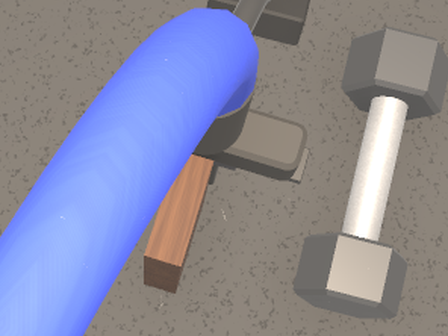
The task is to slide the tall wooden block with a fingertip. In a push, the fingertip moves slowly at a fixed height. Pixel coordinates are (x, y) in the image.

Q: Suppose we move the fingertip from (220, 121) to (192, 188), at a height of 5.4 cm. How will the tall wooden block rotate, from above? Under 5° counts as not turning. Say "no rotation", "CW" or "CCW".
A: no rotation
